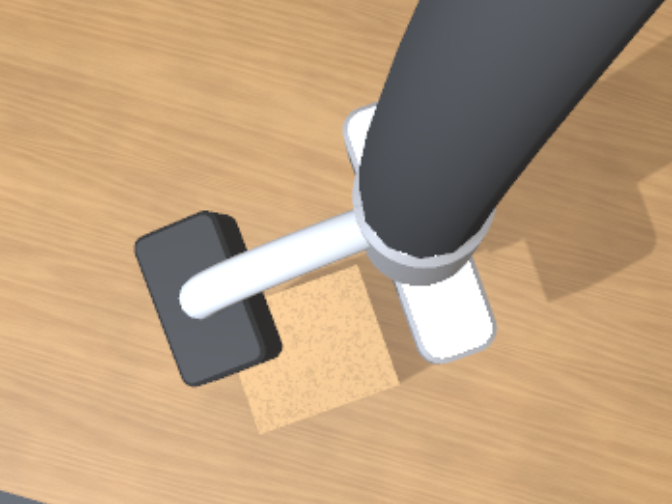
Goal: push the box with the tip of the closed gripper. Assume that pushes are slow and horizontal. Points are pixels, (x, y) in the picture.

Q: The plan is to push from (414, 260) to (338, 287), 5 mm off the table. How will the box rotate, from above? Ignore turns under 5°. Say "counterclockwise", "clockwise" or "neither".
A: counterclockwise

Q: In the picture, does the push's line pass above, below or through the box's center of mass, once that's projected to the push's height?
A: Above it

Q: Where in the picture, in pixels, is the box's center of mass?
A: (313, 350)
